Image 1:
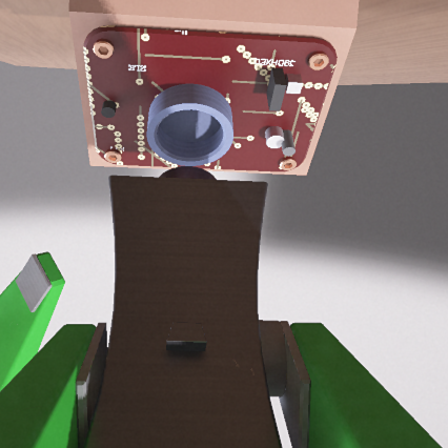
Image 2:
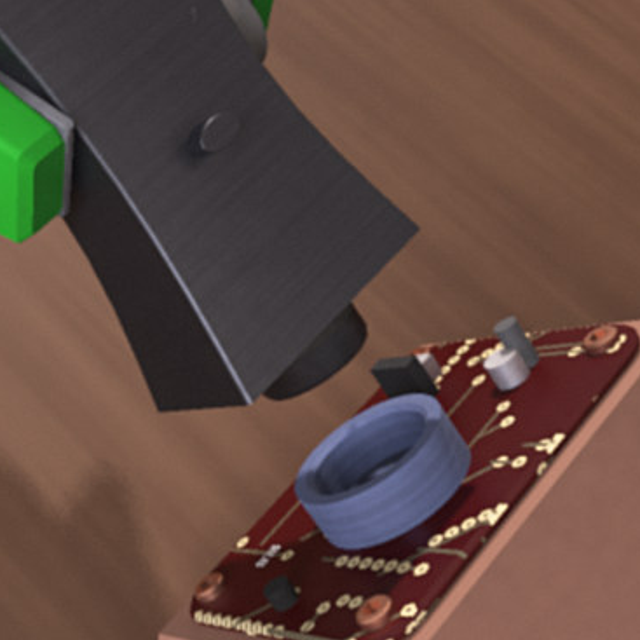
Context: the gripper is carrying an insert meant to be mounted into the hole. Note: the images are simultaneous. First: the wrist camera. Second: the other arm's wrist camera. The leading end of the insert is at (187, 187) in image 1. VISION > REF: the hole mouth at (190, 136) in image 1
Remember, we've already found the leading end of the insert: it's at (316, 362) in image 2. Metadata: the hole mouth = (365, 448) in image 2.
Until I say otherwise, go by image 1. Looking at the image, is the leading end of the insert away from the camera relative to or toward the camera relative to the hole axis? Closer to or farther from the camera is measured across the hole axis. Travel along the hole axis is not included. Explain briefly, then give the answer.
Image 1: tip at (187, 187), hole at (190, 136)
Image 2: tip at (316, 362), hole at (365, 448)
Let g be the gap along the axis, d the offset away from image 1's camera, and s the offset to the right in image 1
s ≈ -0.6 mm
In image 1 it looks 12.9 mm out along the axis: 0.69 g + 0.72 d = 12.9
In image 2 it looks 13.2 mm out along the axis: 0.91 g - 0.34 d + 0.23 s = 13.2
Solving: g = 15.7 mm, d = 2.8 mm
=> away

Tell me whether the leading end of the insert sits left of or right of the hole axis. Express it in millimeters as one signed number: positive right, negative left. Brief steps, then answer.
Tip at (187, 187), hole at (190, 136)
Gap along the axis ≈ 15.7 mm
Pushed straight in, it lands at (187, 144)
Its miss has a component of 2.1 px left
Scale that way ≈ 3.63 px/mm
Offset = 2.1 / 3.63 = 0.6 mm
=> -0.6

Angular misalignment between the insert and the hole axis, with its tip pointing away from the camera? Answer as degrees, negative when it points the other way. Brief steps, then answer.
If it were straight, the insert would be seen about 50° from end-on
It's seen about 50° from end-on
Its back end leans 50 - 50 = 0°
=> 0
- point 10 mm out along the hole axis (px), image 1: (189, 163)
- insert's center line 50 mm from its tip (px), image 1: (182, 399)
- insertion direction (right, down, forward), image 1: [0.00, -0.71, 0.70]
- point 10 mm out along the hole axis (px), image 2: (327, 393)
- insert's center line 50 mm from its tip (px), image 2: (97, 50)
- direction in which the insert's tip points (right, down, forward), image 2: [0.58, 0.76, 0.29]
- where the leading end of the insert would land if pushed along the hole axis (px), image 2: (377, 450)

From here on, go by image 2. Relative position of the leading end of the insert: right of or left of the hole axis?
right

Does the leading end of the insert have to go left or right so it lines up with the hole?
left
